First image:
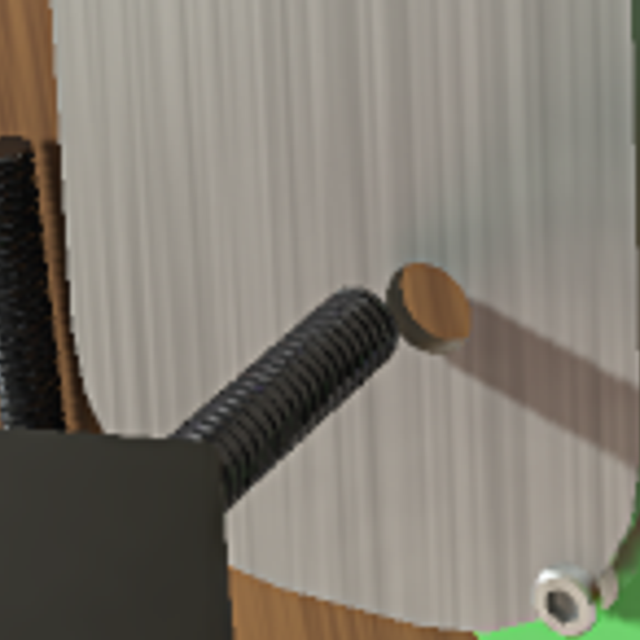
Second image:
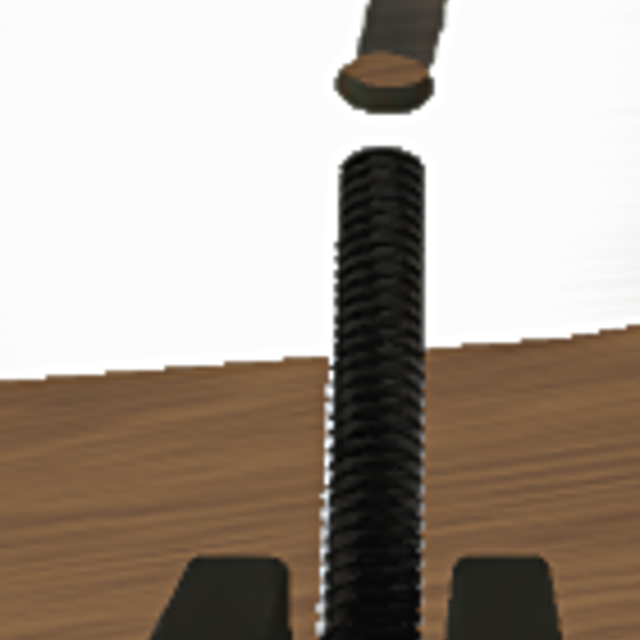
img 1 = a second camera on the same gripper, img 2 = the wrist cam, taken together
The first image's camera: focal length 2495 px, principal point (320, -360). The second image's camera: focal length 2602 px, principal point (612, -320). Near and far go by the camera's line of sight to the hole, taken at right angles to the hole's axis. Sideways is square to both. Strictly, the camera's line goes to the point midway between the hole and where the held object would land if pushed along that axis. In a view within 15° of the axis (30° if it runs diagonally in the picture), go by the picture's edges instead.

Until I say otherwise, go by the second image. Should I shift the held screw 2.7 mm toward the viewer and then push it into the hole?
Not yet. Swing the held screw's back end 2° to the left, pivoting on its tip. Then make that move, and push it straight in.
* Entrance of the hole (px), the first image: (428, 309)
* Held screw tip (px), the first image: (363, 324)
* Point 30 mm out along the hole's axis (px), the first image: (202, 511)
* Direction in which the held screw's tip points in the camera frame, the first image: [0.50, -0.21, 0.84]
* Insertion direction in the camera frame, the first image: [0.49, -0.18, 0.85]
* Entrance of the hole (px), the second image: (384, 85)
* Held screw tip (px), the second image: (382, 168)
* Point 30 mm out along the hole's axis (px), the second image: (351, 507)
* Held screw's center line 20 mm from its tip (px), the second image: (375, 449)
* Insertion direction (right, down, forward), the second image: [0.00, -0.69, 0.72]
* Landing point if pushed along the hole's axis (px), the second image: (387, 110)
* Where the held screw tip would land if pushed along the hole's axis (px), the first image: (394, 297)
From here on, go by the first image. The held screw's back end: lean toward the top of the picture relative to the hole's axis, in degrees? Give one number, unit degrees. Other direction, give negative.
-1
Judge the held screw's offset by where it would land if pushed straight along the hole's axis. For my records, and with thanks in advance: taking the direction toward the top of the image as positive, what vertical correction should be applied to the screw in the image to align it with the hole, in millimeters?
-2.1 mm
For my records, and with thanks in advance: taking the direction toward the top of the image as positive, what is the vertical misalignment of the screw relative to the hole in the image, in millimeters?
+2.1 mm
